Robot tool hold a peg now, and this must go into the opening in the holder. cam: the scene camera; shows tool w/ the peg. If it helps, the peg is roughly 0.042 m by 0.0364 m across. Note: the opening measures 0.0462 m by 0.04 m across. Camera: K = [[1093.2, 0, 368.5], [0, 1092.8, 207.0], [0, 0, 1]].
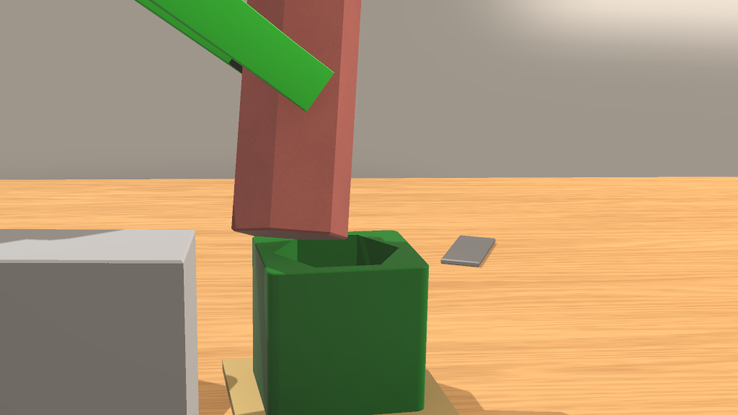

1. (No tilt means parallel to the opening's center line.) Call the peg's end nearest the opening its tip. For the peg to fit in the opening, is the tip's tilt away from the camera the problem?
No

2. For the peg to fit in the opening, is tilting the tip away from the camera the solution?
Yes

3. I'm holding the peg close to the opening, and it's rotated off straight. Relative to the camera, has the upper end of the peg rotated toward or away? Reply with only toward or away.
away

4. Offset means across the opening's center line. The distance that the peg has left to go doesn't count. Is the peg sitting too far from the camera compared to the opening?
No

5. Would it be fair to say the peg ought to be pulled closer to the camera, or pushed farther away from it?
pushed

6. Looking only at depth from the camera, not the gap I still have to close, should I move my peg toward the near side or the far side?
Toward the far side.

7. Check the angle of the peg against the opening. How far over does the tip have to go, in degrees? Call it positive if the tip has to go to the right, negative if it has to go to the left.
+3°

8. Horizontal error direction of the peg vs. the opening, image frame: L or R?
L

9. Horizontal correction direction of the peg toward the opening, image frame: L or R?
R

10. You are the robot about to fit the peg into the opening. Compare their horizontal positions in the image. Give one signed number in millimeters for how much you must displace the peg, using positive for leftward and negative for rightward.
-16.9 mm
